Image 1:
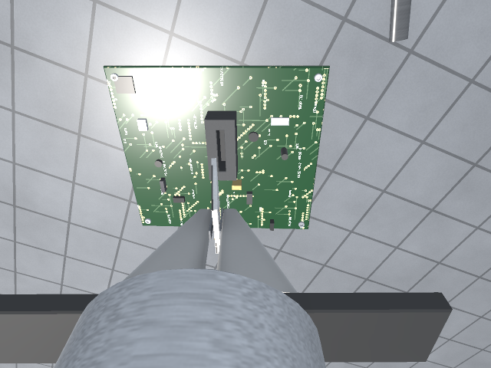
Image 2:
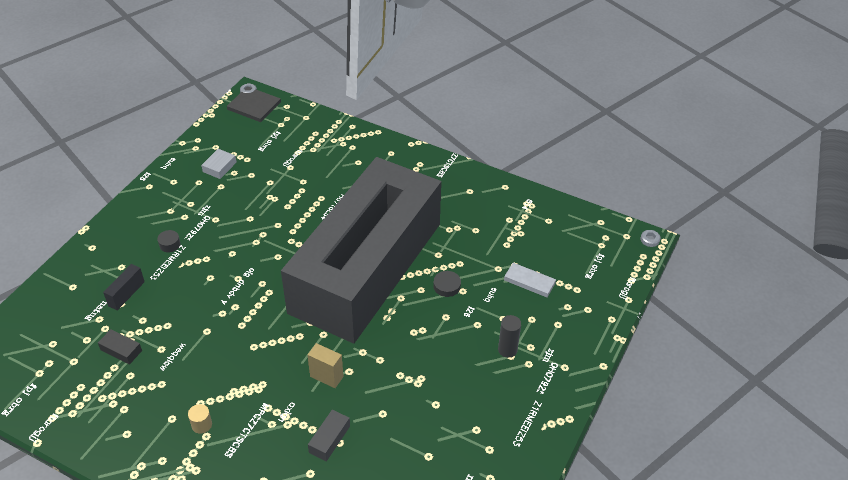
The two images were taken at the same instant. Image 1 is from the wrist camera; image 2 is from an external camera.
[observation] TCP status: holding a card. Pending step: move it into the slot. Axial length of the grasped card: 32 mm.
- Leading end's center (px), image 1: [215, 179]
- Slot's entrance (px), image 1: [221, 151]
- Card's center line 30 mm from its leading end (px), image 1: [216, 229]
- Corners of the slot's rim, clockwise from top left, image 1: [216, 130], [223, 130], [225, 171], [218, 171]
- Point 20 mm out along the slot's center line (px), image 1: [217, 169]
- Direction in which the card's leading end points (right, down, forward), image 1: [-0.09, -0.63, 0.77]
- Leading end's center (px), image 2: [385, 56]
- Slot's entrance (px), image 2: [364, 223]
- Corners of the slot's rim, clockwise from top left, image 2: [386, 182], [403, 188], [340, 268], [323, 261]
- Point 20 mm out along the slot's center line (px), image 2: [361, 152]
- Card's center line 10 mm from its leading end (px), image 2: [387, 15]
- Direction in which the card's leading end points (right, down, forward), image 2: [-0.08, 0.55, 0.83]
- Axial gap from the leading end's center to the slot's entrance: 39.2 mm
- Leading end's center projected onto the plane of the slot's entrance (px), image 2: [387, 208]
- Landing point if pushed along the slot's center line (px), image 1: [224, 141]

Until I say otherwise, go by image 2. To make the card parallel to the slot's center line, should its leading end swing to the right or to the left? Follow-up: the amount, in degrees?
Right, 3 degrees

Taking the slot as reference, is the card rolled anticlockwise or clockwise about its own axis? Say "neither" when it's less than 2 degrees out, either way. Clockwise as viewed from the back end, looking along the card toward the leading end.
neither

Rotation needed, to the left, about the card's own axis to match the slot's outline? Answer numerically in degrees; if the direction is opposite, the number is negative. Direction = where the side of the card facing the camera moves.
0

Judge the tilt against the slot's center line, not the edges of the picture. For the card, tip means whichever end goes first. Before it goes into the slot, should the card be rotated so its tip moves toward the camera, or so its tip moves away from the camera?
It should be rotated so its tip moves toward the camera.

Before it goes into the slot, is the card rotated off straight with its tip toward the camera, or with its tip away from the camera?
It's rotated with its tip away from the camera.

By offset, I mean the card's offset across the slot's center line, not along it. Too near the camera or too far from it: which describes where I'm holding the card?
Too far from it.

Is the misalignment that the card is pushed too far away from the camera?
Yes

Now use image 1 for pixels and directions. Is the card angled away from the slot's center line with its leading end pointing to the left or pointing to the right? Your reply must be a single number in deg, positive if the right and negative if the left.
-9

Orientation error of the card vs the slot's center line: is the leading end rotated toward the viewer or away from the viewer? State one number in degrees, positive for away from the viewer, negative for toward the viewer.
-4

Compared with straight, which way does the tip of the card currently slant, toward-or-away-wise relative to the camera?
Toward the camera
